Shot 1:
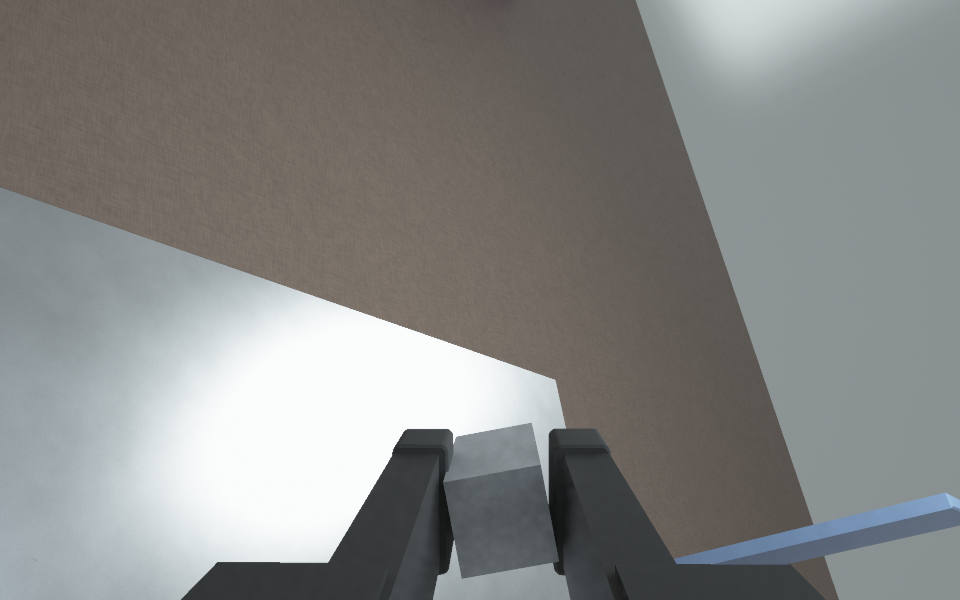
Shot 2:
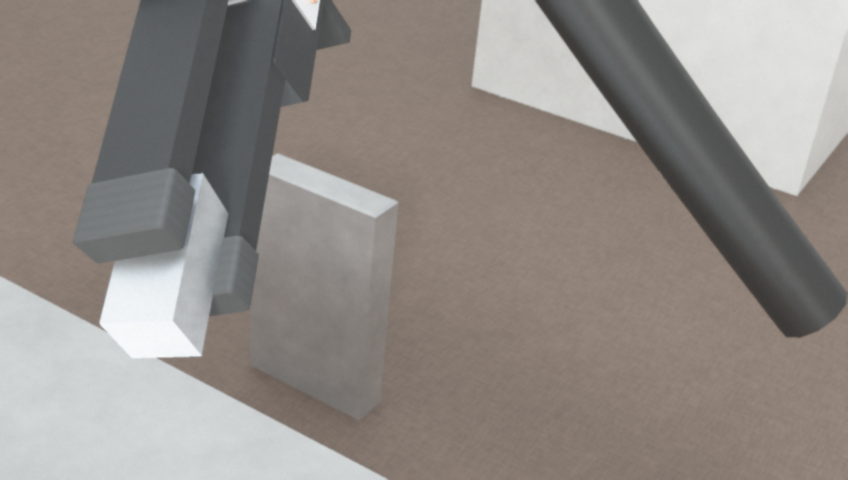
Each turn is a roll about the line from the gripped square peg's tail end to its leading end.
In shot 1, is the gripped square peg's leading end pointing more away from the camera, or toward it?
away

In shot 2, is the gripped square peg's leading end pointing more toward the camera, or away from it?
toward

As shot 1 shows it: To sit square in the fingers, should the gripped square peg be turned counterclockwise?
no

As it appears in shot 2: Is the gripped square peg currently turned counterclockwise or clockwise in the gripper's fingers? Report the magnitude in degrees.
clockwise, 10.5°

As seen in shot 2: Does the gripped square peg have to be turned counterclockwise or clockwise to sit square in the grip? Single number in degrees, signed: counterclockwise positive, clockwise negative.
+10.5

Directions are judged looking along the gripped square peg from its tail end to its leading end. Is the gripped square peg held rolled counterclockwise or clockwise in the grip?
counterclockwise
